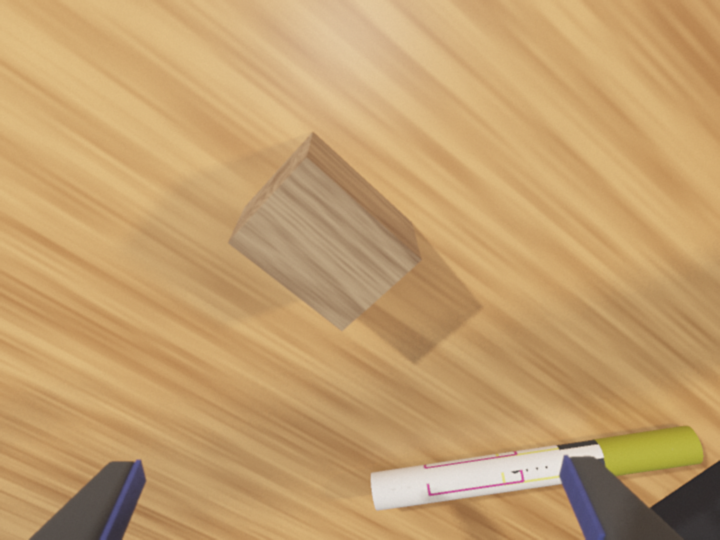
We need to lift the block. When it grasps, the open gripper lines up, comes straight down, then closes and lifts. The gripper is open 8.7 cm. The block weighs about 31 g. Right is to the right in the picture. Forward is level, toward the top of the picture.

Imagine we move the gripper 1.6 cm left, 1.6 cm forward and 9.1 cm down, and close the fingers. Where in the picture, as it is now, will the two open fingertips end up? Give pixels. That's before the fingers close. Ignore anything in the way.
(176, 227) and (430, 226)

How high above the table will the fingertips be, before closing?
0.8 cm

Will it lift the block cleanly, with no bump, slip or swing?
Yes.

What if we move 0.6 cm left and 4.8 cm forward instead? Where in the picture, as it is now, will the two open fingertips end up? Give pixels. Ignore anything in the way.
(57, 262) and (574, 259)

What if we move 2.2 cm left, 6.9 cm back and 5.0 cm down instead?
(164, 499) and (415, 496)
